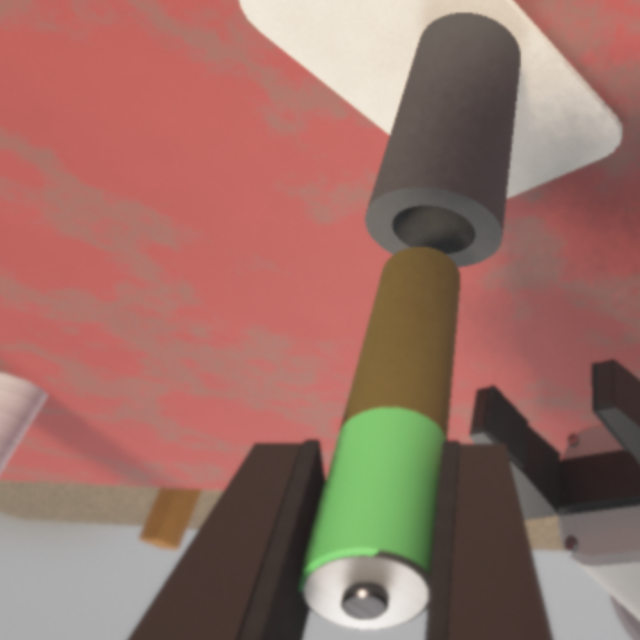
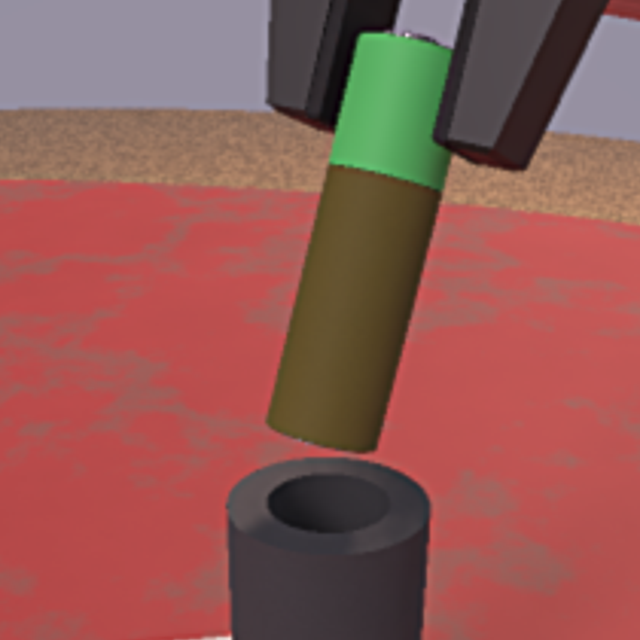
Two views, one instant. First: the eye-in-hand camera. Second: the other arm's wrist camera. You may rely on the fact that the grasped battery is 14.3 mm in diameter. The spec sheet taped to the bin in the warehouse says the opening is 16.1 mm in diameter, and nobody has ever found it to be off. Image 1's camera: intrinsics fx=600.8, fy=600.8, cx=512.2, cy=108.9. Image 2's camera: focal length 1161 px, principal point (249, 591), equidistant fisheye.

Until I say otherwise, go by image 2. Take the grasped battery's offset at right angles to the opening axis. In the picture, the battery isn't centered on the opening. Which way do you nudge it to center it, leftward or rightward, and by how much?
Rightward, 1.1 mm

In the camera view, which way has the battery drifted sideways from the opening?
To the left

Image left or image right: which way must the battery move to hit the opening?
Image right

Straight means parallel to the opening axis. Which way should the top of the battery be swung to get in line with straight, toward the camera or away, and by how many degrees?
Toward the camera, 16°

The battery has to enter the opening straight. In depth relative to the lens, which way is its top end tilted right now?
Away from the lens

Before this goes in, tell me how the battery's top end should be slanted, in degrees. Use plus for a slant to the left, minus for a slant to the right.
+13°

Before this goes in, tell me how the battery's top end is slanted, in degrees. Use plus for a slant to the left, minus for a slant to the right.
-13°
